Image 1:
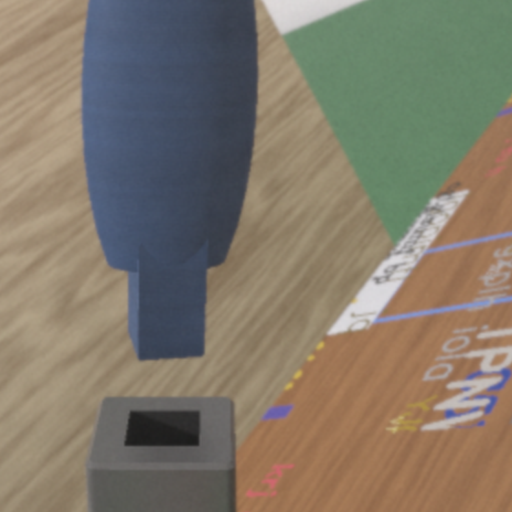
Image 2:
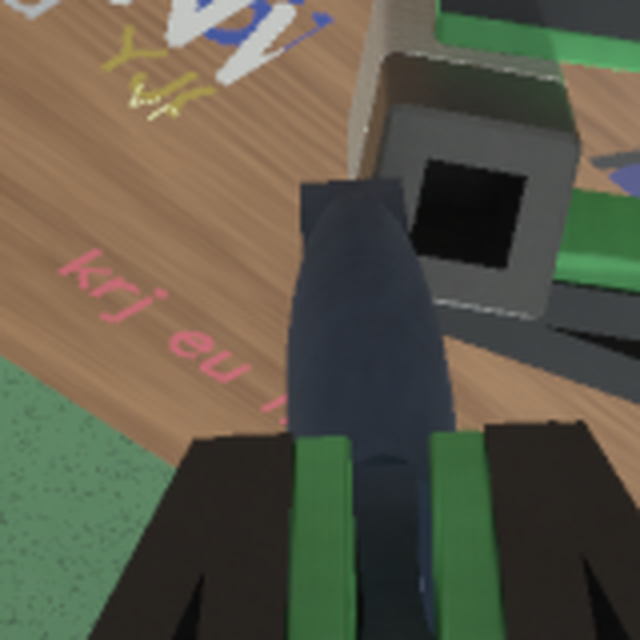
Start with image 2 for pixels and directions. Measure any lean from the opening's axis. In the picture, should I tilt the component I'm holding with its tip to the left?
No

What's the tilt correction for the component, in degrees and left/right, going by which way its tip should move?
2° right

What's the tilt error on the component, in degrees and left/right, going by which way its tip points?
2° left

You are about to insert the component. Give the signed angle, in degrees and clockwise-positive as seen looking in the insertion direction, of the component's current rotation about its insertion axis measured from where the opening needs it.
-13°

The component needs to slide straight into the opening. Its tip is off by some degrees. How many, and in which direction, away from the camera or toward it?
2 degrees, away from the camera.

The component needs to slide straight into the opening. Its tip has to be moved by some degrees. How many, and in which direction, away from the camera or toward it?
2 degrees, toward the camera.

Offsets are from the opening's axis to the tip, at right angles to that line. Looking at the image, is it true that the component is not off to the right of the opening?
Yes

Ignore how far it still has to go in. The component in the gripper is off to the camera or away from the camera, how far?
To the camera, 2 mm.

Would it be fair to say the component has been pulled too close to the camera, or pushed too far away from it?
pulled

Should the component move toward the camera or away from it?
away
